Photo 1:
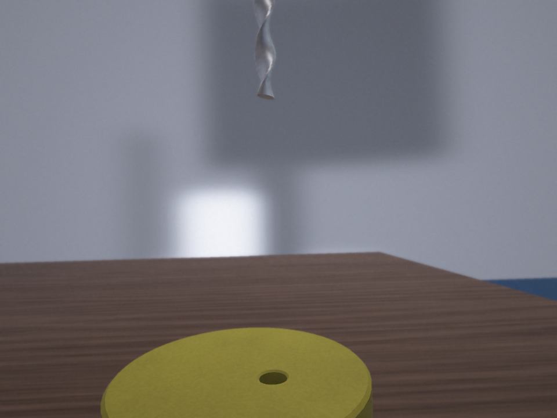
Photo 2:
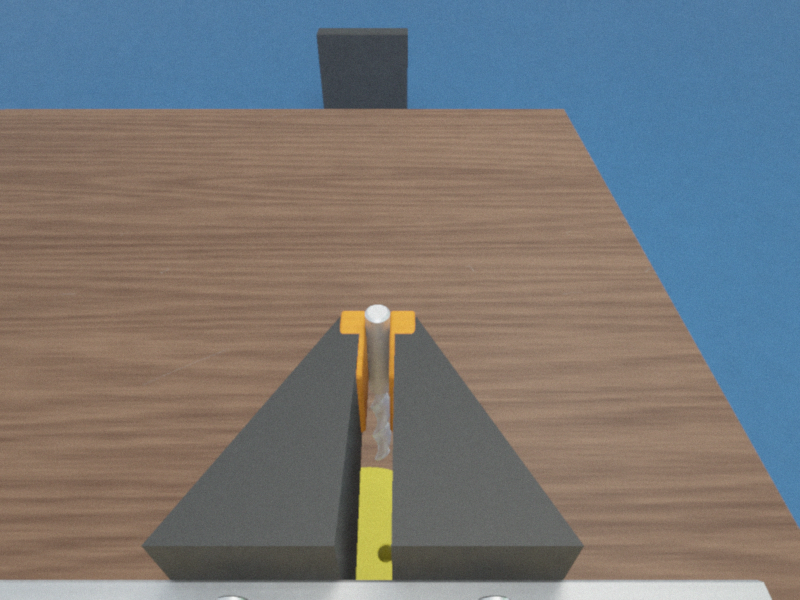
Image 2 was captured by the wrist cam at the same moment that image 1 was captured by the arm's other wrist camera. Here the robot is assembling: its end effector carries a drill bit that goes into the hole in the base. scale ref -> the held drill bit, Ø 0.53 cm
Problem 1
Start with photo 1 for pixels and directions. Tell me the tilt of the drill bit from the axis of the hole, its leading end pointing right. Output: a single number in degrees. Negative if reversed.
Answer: 0
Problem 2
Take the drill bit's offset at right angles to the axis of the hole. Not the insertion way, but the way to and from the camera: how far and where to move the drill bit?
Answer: 3.3 mm closer to the camera
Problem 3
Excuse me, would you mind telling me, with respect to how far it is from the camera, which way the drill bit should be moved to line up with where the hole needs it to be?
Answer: Nearer the camera
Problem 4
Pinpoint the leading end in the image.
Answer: (266,96)
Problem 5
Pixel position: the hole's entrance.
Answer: (273,376)
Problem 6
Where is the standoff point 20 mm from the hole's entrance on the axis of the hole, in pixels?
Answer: (270,285)
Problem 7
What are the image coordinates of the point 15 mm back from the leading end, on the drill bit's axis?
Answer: (264,35)
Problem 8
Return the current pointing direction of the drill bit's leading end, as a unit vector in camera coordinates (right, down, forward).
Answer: [0.02, 1.00, -0.03]
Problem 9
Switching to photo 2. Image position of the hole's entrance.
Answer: (385,553)
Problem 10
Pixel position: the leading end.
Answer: (382,454)
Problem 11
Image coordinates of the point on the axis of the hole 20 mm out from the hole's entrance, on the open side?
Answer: (384,530)
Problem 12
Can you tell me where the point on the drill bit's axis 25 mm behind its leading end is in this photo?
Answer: (380,403)
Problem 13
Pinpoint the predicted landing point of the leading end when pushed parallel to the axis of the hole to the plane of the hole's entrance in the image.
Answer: (386,544)
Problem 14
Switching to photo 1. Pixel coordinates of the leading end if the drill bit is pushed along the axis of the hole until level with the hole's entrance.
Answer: (272,370)
